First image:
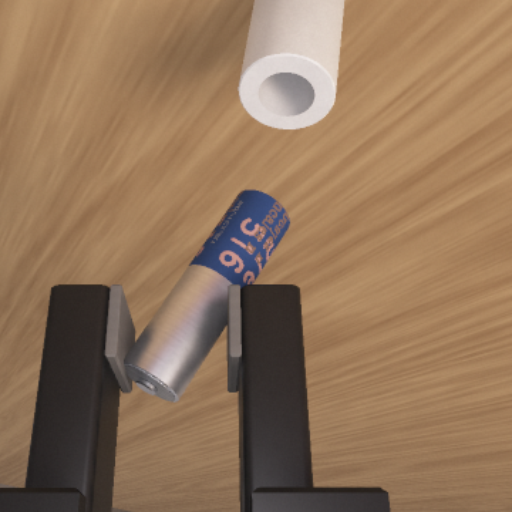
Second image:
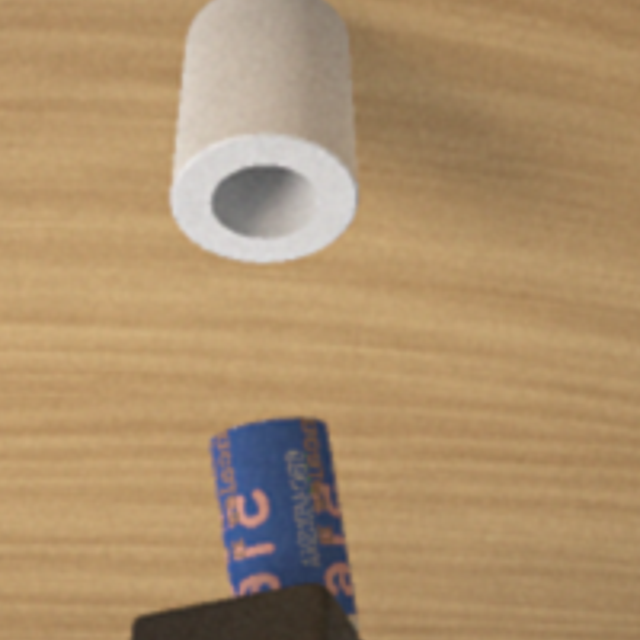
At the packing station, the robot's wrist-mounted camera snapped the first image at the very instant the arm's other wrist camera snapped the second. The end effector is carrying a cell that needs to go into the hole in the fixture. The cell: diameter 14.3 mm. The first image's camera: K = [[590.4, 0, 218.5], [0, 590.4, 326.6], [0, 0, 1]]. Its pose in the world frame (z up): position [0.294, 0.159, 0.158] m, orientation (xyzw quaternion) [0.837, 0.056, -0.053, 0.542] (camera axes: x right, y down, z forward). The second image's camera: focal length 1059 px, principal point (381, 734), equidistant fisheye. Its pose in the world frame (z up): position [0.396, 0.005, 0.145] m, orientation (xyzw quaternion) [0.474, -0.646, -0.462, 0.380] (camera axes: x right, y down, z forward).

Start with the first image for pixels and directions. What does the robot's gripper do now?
Swing the cell's tail end 22 degrees right, pivoting on its tip. Shift the cell 2 mm right. Then push it straight in.
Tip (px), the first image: (263, 210)
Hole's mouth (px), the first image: (286, 95)
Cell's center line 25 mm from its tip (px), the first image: (210, 291)
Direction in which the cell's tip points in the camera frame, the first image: [0.50, -0.79, 0.36]
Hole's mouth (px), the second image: (264, 203)
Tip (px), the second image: (268, 431)
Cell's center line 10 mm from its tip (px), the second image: (280, 512)
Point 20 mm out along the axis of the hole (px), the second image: (263, 312)
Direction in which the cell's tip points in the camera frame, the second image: [-0.16, -0.98, -0.08]
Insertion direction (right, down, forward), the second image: [-0.05, -0.96, 0.28]
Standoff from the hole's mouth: 37 mm
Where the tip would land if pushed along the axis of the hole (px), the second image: (268, 210)
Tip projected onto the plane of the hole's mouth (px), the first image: (280, 94)

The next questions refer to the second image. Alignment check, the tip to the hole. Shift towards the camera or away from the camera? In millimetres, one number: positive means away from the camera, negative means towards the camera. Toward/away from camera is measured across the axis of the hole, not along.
-1

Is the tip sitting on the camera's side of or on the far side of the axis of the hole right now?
Far side
